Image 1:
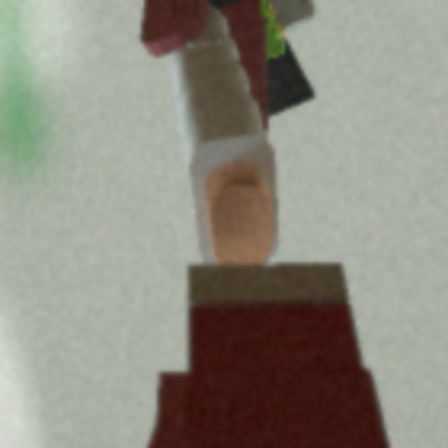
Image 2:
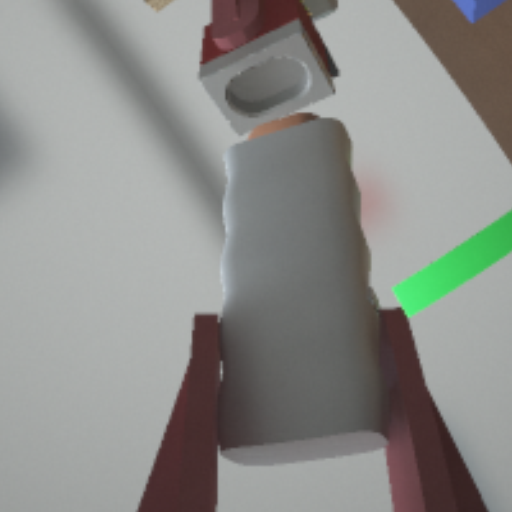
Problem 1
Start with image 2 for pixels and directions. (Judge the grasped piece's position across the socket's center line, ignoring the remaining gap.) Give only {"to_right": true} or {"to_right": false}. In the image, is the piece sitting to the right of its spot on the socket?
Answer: {"to_right": true}

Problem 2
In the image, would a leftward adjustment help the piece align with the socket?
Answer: Yes

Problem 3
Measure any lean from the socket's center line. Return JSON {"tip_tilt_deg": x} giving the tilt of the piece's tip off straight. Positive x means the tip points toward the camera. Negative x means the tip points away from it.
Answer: {"tip_tilt_deg": 6}

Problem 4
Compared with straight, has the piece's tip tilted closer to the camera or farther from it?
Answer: Closer to the camera.

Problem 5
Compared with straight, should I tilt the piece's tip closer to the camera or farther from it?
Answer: Farther from the camera.

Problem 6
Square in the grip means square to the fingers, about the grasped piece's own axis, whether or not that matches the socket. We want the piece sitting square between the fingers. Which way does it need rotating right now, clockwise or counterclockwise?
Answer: It needs rotating clockwise, by 23°.

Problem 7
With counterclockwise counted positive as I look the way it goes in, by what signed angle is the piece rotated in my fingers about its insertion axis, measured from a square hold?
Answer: 23°

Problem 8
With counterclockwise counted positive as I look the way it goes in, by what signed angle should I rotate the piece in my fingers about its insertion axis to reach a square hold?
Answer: -23°

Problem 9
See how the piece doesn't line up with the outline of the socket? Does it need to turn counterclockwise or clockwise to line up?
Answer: counterclockwise

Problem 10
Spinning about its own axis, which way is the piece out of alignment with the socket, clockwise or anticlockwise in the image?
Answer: It's out clockwise.

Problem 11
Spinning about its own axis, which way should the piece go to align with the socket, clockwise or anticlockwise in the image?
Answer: It should go anticlockwise.
